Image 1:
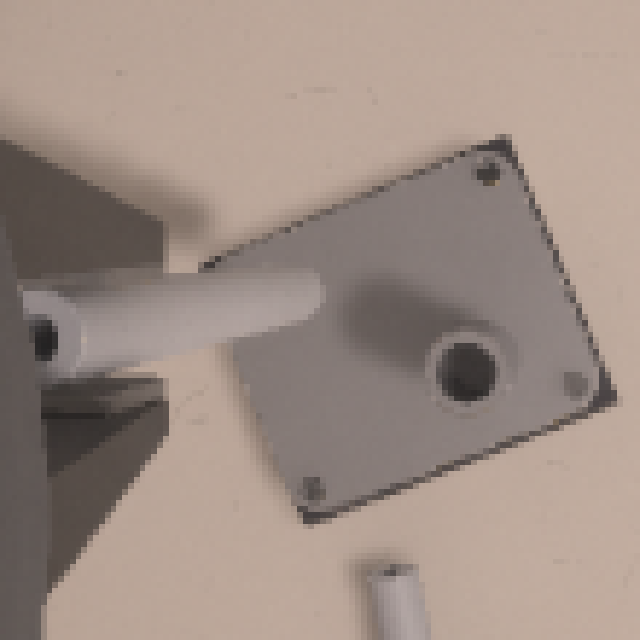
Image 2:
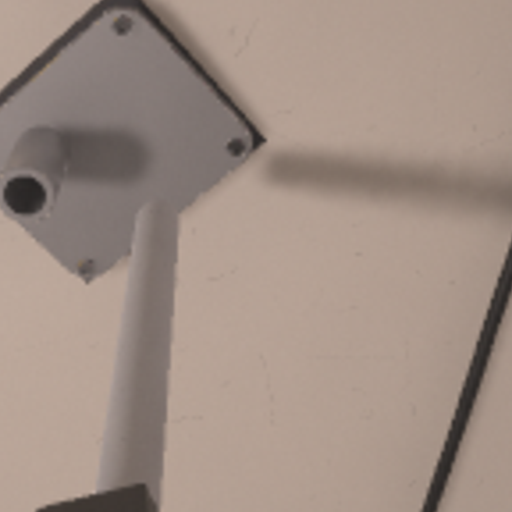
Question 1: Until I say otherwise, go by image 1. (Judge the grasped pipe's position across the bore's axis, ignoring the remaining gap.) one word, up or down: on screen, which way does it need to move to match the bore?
down
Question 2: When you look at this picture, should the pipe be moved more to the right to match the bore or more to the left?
right
